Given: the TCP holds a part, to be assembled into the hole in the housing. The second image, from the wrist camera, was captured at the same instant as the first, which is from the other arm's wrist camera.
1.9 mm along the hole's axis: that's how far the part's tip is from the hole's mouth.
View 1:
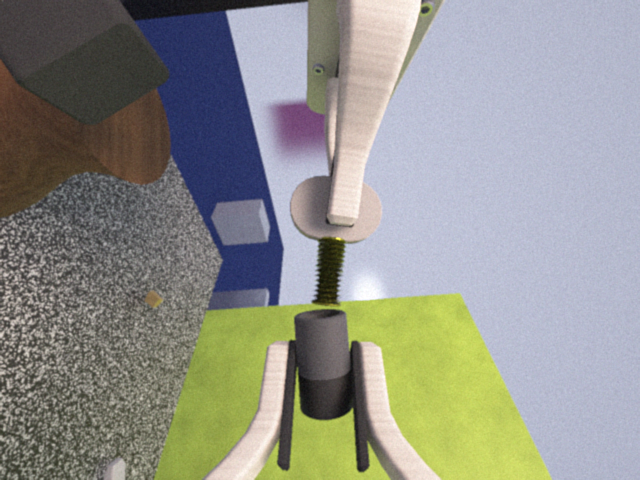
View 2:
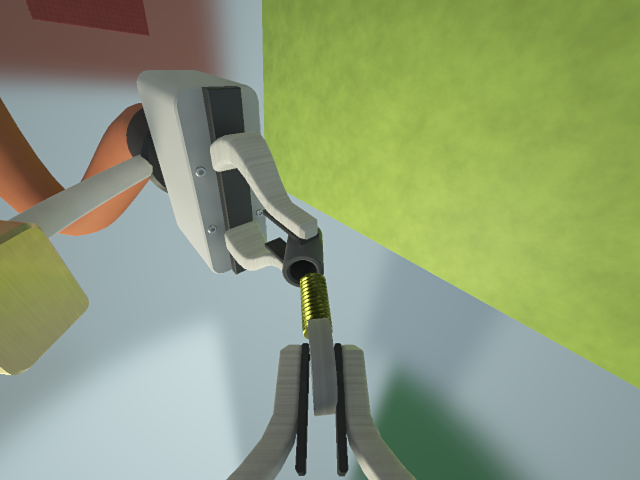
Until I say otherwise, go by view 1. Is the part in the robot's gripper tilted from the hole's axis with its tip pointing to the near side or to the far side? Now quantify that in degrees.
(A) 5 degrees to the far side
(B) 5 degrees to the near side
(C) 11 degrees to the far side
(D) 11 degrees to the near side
B

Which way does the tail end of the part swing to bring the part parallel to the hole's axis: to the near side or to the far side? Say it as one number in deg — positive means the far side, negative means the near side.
-5

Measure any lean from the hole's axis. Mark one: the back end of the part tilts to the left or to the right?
right

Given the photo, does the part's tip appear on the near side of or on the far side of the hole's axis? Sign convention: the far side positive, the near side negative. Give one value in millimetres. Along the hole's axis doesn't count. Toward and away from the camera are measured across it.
4
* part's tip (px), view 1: (326, 304)
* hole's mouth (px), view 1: (319, 313)
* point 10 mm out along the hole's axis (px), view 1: (317, 280)
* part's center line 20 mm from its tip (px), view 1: (332, 243)
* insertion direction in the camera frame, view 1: [0.08, 0.99, -0.09]
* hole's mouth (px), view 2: (303, 272)
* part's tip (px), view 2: (312, 280)
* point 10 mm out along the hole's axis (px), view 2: (301, 290)
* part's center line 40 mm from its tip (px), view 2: (324, 399)
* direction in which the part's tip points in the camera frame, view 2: [-0.09, -0.66, 0.74]
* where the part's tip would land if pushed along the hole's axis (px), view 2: (312, 277)
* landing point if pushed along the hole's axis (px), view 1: (326, 310)
